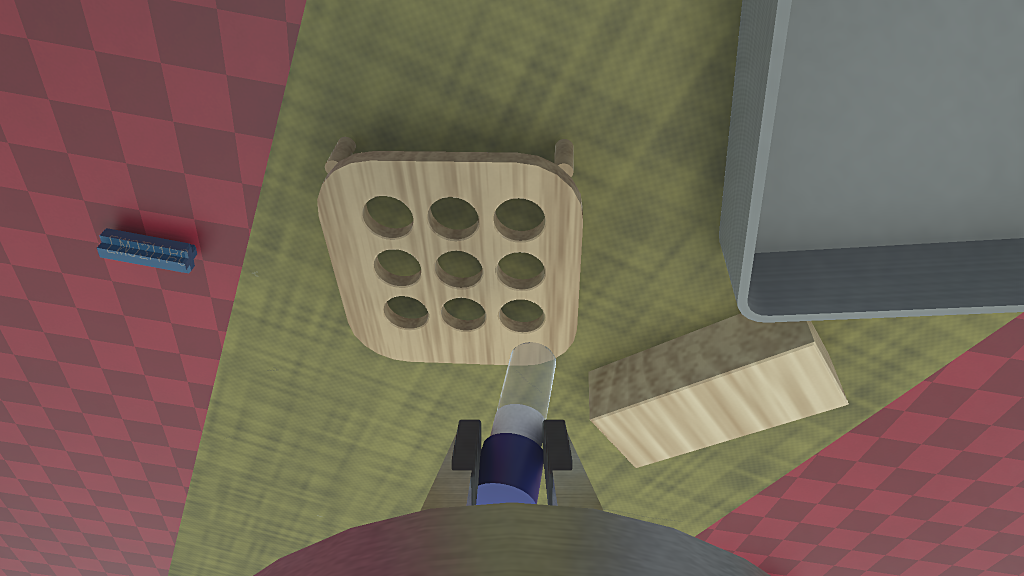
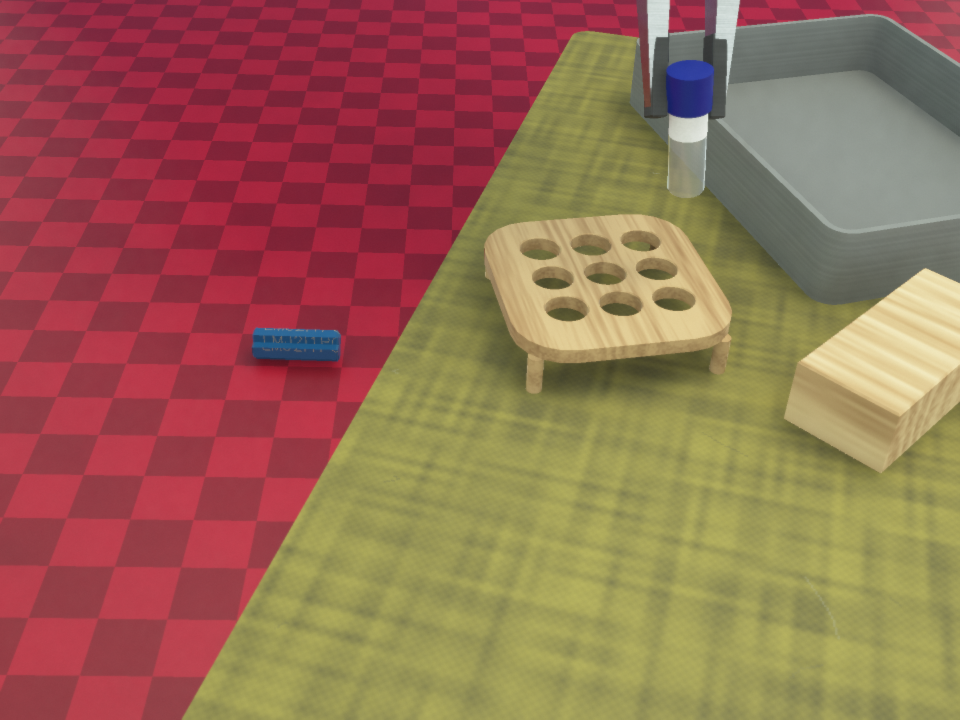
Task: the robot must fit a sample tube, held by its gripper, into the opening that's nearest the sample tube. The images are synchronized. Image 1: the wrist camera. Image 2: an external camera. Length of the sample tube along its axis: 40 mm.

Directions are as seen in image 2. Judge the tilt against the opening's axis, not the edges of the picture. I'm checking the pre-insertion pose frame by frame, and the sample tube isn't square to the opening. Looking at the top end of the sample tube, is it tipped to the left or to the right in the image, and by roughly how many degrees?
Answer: To the left, about 6°
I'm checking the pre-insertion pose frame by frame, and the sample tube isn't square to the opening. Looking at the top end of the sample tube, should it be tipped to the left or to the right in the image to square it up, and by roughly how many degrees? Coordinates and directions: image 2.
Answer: To the right, about 6°
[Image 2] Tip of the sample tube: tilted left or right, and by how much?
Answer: Right by 6°
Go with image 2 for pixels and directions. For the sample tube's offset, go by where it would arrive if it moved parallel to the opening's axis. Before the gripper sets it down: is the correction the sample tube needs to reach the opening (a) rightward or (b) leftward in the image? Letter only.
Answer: b
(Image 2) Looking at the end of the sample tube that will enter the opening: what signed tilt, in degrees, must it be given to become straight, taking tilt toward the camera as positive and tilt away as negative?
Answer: 2°
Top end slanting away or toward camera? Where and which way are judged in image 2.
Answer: toward
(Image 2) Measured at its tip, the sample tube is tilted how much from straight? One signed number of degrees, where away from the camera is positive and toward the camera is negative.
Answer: +2°
